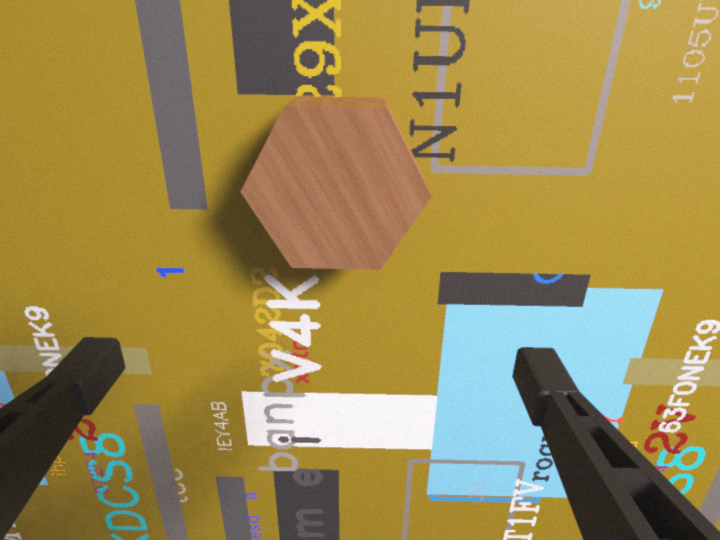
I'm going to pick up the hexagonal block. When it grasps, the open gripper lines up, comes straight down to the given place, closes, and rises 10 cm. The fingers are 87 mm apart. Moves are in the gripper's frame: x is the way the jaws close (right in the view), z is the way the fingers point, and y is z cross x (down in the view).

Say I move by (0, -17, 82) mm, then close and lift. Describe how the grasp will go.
It's held firmly, and lifts cleanly.

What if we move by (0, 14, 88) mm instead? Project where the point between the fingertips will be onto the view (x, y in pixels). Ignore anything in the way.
(340, 253)

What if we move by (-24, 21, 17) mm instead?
(238, 381)
